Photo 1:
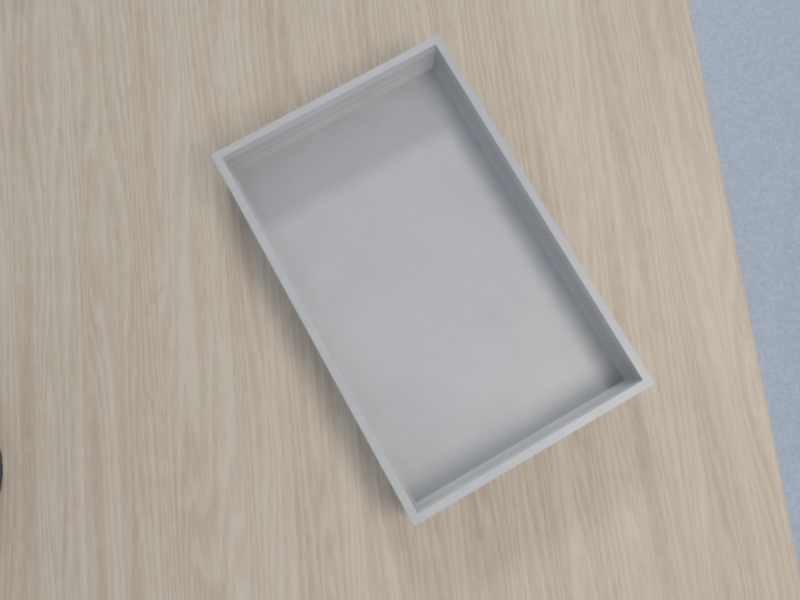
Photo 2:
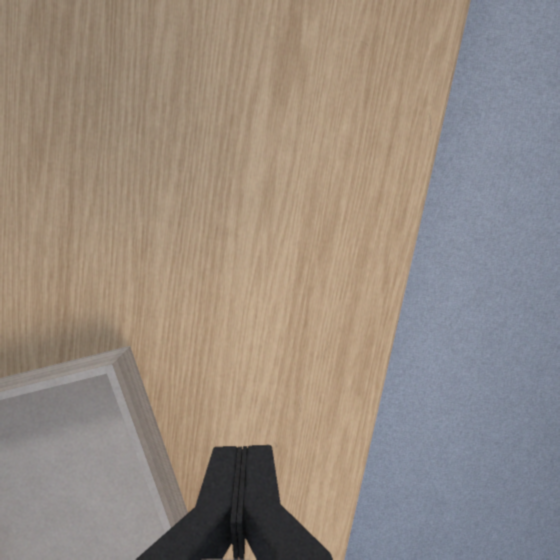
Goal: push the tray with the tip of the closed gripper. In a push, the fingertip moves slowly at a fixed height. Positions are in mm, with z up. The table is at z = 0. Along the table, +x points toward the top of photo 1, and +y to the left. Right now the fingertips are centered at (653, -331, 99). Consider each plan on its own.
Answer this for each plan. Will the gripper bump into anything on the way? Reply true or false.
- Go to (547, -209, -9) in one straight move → true
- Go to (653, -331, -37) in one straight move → true
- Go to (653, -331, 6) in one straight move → false
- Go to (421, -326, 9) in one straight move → true
